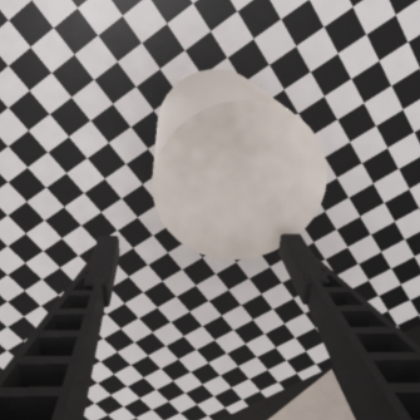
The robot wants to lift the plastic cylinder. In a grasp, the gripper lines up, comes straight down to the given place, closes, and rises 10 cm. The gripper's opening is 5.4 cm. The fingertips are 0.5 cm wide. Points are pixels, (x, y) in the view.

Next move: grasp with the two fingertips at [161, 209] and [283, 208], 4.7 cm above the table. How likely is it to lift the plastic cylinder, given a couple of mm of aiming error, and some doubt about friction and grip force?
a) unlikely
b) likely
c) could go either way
a
